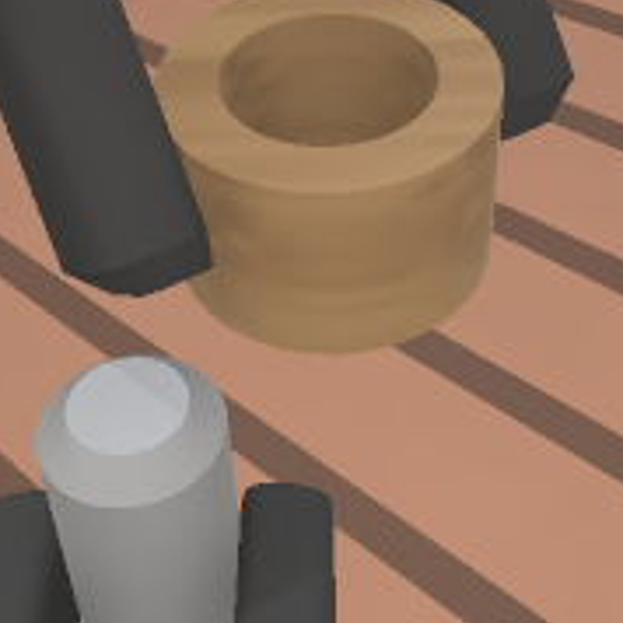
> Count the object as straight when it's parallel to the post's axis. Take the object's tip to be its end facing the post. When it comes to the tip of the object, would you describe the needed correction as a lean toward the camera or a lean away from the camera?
Toward

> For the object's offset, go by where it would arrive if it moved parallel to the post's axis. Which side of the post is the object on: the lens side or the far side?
the far side

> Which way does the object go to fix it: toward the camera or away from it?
Toward the camera, 6.3 mm.

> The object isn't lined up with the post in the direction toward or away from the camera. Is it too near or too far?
Too far

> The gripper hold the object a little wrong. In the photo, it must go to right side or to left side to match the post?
Left side
